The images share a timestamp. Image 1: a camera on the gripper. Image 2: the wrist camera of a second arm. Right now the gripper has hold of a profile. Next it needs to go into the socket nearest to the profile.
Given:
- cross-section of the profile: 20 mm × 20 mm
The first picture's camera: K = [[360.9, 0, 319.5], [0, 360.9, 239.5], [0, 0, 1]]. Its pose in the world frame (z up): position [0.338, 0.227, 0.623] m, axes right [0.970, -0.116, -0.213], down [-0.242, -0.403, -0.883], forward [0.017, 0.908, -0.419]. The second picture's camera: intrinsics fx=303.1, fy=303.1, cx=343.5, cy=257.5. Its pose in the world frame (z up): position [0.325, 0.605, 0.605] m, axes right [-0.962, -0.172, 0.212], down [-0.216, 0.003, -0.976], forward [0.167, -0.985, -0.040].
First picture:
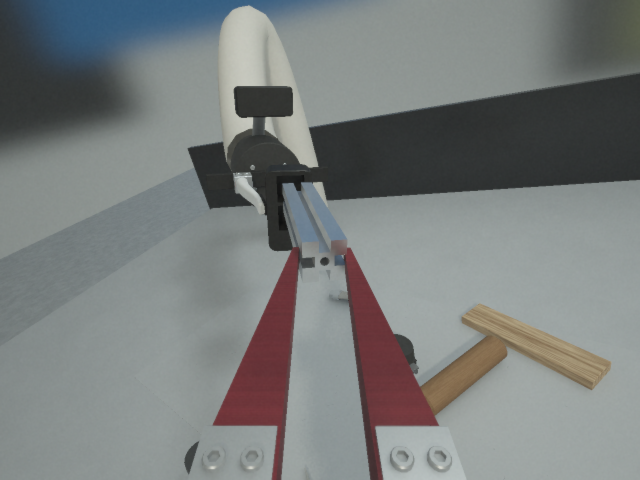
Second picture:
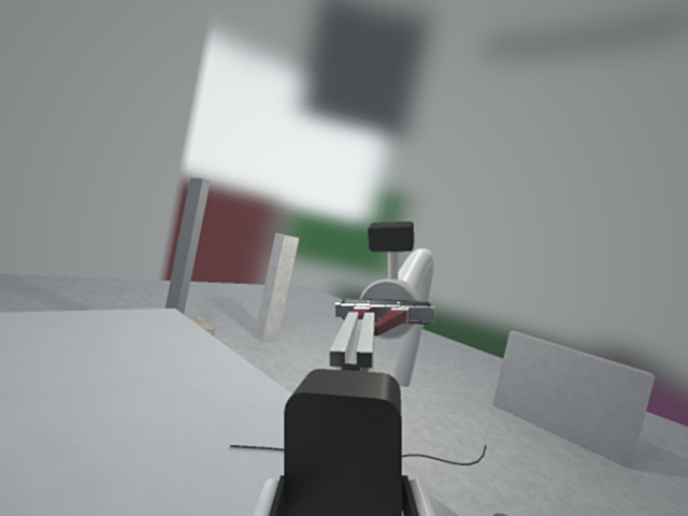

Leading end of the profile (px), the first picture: [297, 197]
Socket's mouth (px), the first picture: [290, 189]
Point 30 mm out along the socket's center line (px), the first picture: [292, 201]
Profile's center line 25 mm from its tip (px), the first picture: [302, 208]
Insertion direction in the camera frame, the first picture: [-0.12, -0.41, 0.91]
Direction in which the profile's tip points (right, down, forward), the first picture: [-0.18, -0.40, 0.90]
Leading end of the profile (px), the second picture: [350, 373]
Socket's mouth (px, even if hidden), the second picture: [348, 407]
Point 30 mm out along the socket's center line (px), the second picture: [358, 376]
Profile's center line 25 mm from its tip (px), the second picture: [354, 355]
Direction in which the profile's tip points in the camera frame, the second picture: [-0.11, 0.01, -0.99]
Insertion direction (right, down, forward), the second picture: [-0.17, 0.00, -0.99]
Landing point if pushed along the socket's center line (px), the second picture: [339, 401]
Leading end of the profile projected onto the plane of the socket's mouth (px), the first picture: [295, 186]
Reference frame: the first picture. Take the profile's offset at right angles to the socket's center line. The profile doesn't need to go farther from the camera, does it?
Yes, it does.
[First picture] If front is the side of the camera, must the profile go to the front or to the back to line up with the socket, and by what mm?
To the back, 1.7 mm.
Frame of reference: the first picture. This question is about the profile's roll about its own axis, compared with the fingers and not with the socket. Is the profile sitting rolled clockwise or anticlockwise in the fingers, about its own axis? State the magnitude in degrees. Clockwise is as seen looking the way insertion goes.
0.2° anticlockwise
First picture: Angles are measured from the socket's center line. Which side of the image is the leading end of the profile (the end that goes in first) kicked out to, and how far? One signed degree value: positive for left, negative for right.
3.6°
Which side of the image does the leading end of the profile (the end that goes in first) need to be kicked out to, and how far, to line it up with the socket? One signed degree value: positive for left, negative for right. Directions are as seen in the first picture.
-3.6°
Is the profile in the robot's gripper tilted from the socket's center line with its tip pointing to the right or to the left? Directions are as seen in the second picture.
Right
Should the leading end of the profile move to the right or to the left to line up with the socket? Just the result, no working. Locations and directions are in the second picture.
Right
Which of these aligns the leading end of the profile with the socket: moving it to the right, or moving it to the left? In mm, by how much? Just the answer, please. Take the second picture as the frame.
3.9 mm right
